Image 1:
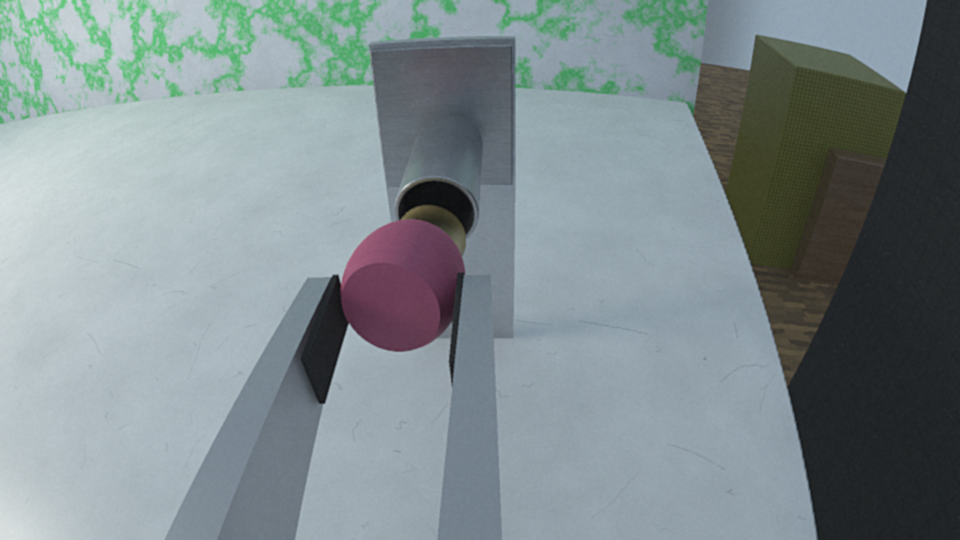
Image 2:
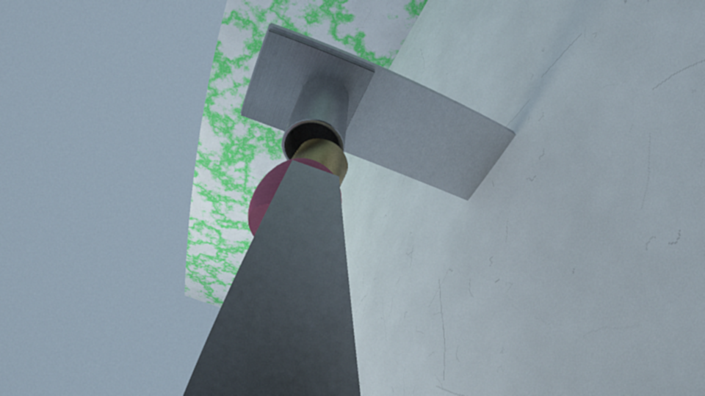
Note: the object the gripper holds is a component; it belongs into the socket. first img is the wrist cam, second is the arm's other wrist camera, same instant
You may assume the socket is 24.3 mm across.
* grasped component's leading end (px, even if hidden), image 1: (431, 237)
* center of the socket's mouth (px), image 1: (436, 214)
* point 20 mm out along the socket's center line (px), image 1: (429, 249)
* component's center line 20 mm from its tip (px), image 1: (416, 263)
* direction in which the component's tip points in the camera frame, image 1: [0.14, -0.44, 0.89]
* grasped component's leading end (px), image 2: (322, 160)
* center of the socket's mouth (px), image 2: (312, 147)
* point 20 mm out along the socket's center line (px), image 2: (306, 172)
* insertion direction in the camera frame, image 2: [0.02, -0.61, 0.79]
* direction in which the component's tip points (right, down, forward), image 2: [0.25, -0.61, 0.75]
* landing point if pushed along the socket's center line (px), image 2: (323, 154)
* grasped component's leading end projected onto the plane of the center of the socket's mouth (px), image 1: (433, 229)
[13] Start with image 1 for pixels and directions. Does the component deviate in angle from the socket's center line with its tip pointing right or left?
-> right
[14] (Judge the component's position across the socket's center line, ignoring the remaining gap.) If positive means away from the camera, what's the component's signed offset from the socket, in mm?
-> +6.2 mm
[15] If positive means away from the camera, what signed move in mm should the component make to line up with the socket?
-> -6.2 mm
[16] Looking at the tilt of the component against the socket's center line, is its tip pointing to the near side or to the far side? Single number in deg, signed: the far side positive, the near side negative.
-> +10
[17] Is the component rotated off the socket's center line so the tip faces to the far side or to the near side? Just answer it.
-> far side
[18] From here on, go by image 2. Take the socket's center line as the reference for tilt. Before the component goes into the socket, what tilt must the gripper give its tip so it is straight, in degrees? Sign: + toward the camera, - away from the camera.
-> -4°
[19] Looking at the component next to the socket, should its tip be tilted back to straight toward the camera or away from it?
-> Its tip should be tilted back away from the camera.
